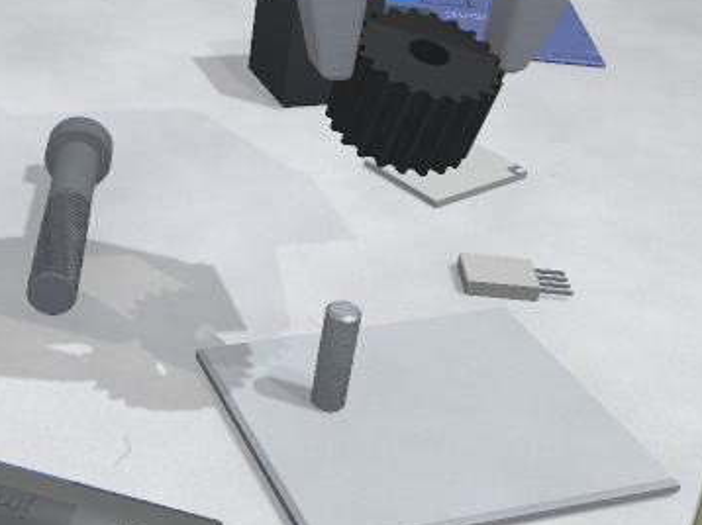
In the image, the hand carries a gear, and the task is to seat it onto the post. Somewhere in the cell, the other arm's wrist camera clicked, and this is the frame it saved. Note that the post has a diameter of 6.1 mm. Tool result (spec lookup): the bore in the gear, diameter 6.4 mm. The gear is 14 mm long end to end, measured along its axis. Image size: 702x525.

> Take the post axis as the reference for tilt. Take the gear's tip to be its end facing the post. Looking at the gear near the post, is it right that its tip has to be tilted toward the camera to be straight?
Yes
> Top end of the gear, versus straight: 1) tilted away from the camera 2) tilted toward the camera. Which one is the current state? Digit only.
2
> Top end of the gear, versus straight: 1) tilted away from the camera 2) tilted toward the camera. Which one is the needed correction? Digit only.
1
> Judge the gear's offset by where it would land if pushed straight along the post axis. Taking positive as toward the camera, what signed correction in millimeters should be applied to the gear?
+2 mm
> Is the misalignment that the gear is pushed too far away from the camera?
Yes
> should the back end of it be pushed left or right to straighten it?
left
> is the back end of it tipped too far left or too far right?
right
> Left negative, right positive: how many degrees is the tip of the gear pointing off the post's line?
-10°
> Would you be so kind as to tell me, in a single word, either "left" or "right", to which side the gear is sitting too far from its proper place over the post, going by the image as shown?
right
